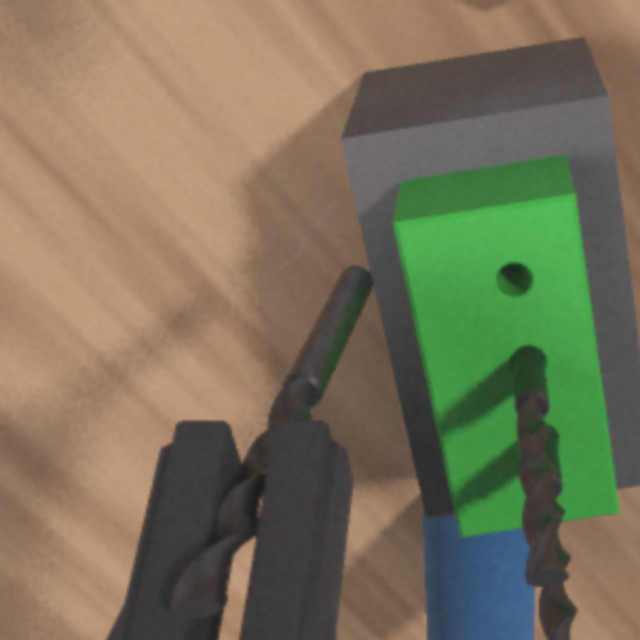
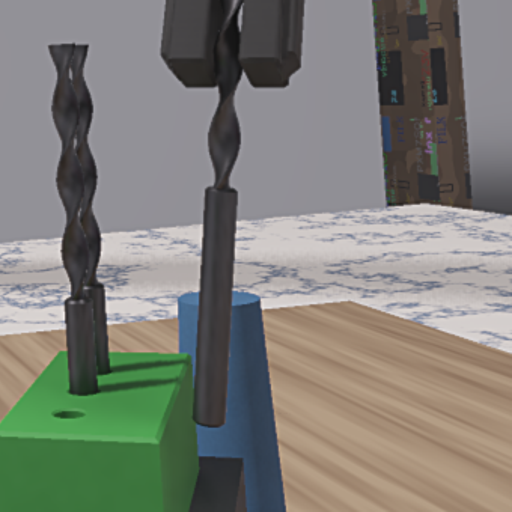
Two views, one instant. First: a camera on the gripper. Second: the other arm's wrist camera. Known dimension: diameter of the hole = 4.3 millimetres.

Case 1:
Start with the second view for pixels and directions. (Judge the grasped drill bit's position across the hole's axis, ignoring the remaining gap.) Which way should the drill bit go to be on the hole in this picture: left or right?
left

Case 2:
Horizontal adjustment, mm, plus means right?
-18 mm

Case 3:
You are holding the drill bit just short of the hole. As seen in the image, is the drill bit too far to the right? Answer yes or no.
Yes

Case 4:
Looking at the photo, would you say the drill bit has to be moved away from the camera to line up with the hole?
Yes

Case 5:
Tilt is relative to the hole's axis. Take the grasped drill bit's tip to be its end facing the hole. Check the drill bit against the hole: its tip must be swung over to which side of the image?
Right

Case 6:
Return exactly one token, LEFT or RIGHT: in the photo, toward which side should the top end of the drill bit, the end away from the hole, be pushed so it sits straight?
LEFT

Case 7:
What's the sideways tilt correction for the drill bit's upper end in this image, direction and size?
Left, 7°
